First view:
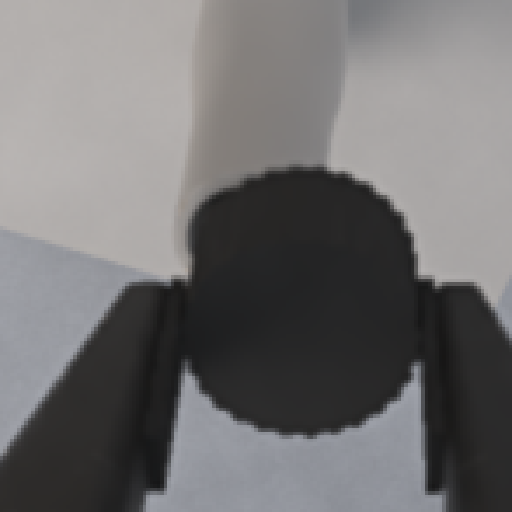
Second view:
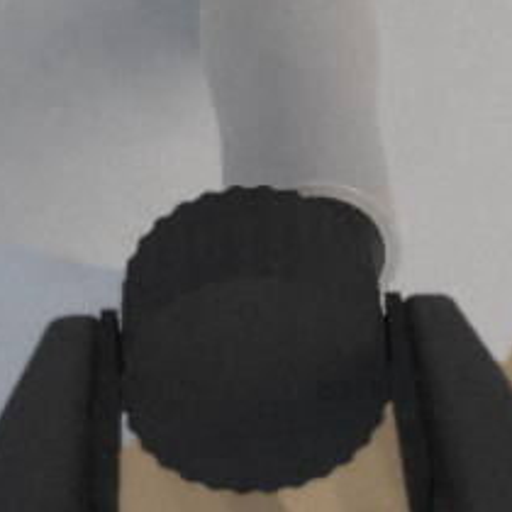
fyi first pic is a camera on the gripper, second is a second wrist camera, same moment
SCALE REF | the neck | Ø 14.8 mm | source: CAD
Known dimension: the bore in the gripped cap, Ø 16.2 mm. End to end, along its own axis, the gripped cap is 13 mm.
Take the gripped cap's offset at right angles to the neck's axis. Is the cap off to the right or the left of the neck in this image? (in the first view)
The right
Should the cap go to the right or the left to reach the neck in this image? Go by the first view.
The left
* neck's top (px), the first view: (249,240)
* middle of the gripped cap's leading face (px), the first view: (305,264)
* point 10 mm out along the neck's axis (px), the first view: (243,297)
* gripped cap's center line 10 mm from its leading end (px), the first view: (302,324)
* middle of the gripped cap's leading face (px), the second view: (250,293)
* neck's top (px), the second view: (313,257)
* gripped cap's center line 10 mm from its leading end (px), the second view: (254,366)
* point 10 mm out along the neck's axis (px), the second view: (321,326)
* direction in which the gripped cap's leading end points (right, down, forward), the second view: [-0.05, -0.55, 0.83]
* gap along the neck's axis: 5 mm
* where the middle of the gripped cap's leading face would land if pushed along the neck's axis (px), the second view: (248,263)
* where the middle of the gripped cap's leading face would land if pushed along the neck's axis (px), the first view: (306,239)
